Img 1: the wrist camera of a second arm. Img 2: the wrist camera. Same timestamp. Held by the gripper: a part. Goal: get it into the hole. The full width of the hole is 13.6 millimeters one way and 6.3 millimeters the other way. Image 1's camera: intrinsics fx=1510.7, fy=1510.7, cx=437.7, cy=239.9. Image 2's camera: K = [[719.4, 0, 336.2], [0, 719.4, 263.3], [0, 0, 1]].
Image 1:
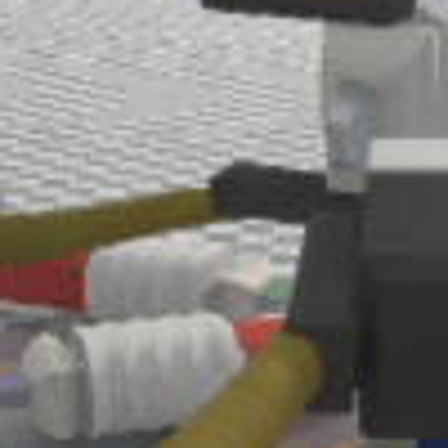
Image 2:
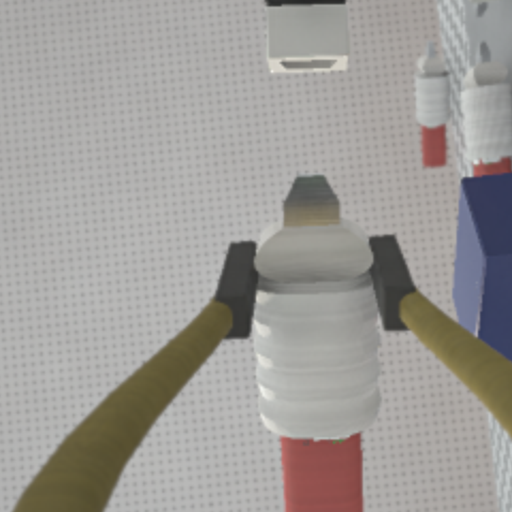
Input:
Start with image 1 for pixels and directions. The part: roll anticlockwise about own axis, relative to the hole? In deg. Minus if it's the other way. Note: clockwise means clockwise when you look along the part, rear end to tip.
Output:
0
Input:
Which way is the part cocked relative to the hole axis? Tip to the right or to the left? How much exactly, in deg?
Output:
20° left
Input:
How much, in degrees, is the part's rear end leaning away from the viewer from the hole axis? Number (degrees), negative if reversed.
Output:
-2
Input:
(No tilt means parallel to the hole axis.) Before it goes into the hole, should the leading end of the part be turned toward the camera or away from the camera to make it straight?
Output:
toward
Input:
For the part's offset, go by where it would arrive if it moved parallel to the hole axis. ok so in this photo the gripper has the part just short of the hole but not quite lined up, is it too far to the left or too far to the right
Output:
too far to the left
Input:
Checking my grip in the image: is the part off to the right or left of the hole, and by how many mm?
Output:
Left, 11.1 mm
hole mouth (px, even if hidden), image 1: (418, 214)
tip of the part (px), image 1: (336, 142)
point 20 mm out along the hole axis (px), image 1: (418, 165)
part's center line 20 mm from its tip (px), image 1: (388, 106)
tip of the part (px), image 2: (310, 174)
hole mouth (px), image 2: (308, 64)
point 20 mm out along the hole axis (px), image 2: (312, 149)
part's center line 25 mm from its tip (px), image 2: (314, 284)
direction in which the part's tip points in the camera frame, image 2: [-0.03, -0.96, -0.29]
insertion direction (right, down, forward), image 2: [-0.05, -1.00, 0.04]
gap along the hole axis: 27.6 mm
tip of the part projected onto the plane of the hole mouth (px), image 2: (304, 48)
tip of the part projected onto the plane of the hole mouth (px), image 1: (323, 208)
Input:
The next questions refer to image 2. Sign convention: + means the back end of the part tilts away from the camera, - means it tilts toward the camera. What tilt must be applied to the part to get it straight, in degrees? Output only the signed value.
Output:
-20
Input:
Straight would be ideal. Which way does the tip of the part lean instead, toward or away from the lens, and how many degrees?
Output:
Toward the lens, 20°
